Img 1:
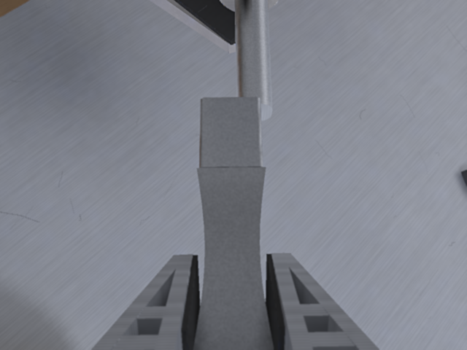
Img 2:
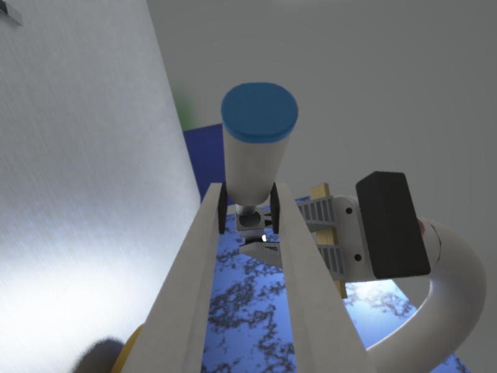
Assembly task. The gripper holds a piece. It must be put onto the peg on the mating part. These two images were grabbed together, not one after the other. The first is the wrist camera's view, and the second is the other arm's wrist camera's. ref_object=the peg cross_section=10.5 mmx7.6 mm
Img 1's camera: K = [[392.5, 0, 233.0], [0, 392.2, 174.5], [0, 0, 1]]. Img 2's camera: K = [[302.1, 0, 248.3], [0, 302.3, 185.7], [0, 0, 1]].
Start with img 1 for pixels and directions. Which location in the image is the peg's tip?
[254, 113]
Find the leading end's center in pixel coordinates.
[230, 114]
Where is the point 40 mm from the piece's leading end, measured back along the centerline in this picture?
[233, 315]
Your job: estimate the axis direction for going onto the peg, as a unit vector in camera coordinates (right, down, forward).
[-0.02, -0.97, 0.23]
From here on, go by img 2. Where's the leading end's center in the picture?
[249, 218]
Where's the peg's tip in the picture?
[245, 208]
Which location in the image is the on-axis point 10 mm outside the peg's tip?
[245, 213]
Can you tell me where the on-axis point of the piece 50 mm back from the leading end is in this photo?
[254, 236]
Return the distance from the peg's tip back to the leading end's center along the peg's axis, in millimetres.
1 mm
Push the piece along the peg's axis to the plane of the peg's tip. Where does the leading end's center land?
[249, 218]
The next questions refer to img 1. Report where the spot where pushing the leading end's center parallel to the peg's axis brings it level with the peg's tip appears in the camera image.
[230, 110]
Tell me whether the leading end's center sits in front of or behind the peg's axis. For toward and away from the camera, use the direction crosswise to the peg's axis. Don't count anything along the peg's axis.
in front
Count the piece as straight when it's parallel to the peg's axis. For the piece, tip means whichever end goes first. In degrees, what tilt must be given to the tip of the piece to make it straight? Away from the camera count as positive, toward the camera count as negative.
-7°
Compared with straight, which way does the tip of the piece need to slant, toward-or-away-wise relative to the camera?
Toward the camera
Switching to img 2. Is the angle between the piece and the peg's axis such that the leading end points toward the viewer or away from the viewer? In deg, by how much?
toward, 1 degree
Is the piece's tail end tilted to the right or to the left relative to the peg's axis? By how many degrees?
right, 7 degrees
